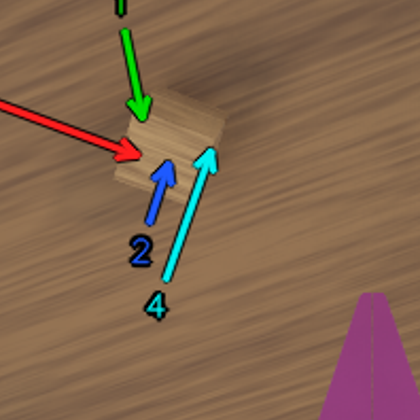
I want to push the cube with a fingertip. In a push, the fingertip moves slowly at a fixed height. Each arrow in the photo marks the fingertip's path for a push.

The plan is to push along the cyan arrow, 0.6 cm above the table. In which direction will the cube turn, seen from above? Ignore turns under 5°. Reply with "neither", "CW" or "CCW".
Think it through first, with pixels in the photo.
The push goes from (166, 279) to (210, 151).
In the photo, it goes mostly up.
The center of mass is at (173, 144). Projected to the push's height, it's at (177, 138).
The push's line passes right of the center of mass.
Pushing up, right of the center of mass, turns it counterclockwise.
Answer: CCW
